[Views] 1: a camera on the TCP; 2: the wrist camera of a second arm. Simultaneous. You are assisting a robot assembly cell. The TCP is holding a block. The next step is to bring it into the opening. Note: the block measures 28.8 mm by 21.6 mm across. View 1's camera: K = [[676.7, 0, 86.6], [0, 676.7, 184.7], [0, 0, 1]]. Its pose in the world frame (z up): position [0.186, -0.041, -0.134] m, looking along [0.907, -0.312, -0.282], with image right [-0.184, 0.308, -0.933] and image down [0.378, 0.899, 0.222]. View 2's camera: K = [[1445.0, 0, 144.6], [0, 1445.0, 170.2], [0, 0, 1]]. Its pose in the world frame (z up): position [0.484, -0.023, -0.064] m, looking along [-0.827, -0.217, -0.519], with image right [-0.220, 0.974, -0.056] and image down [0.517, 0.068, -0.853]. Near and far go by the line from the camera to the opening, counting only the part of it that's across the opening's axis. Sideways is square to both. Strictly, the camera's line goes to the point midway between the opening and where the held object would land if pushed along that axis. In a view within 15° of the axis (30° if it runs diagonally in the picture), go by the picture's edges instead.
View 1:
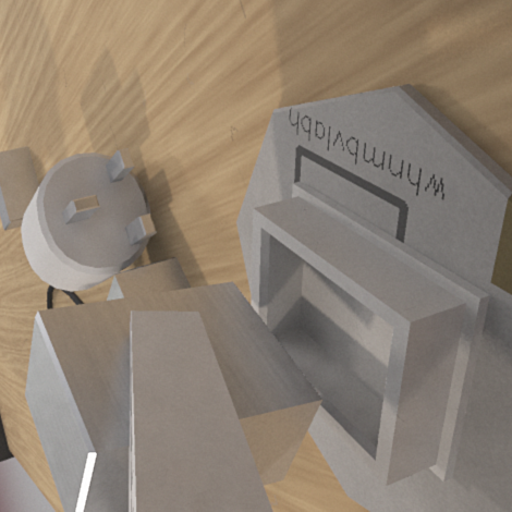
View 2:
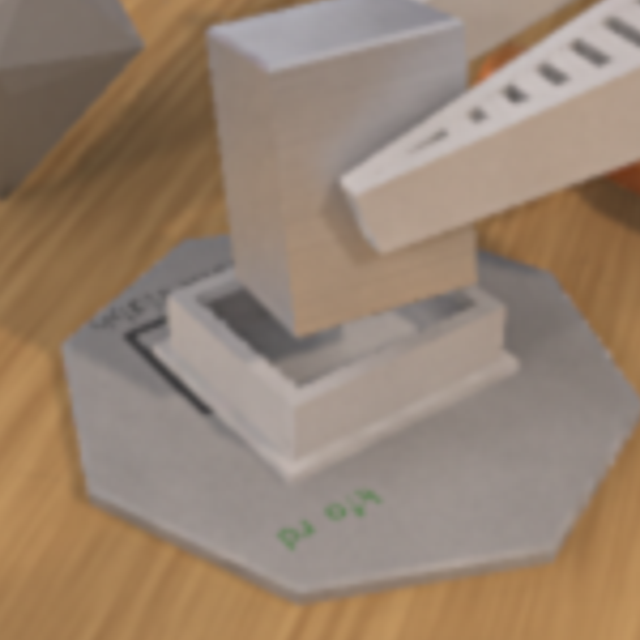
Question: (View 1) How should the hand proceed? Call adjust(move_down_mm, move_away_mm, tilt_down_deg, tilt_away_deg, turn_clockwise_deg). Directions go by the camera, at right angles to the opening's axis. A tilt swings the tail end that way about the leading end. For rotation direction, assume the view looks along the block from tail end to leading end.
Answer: adjust(-3.6, -7.8, 6, 7, -11)
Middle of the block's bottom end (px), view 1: [260, 376]
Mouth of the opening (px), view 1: [314, 335]
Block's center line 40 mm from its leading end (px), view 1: [56, 419]
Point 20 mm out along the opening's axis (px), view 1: [216, 368]
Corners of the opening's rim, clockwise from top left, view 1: [264, 235], [386, 329], [371, 450], [261, 340]
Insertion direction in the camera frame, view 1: [0.93, -0.22, 0.28]
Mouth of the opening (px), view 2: [334, 300]
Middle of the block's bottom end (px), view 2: [353, 283]
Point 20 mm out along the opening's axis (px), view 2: [335, 192]
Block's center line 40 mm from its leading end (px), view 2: [331, 27]
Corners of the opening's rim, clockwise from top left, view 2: [203, 297], [363, 229], [467, 302], [299, 381]
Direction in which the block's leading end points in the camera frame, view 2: [0.13, 0.91, 0.39]
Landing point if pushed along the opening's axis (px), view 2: [352, 332]
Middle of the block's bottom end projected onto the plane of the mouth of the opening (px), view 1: [301, 361]
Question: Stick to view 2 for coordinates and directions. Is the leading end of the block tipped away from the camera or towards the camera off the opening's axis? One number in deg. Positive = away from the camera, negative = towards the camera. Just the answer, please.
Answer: -8
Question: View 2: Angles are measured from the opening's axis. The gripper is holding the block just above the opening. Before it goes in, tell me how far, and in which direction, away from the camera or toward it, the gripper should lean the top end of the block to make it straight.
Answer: 8 degrees, toward the camera
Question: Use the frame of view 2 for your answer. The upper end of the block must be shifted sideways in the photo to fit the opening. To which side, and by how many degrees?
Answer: Right, 5°
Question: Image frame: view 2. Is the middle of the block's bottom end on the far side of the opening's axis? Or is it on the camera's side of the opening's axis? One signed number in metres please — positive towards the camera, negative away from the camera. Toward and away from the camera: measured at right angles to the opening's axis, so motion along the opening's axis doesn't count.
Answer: 0.0081
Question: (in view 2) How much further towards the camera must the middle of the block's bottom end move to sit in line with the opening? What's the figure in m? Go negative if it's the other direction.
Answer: -0.0081
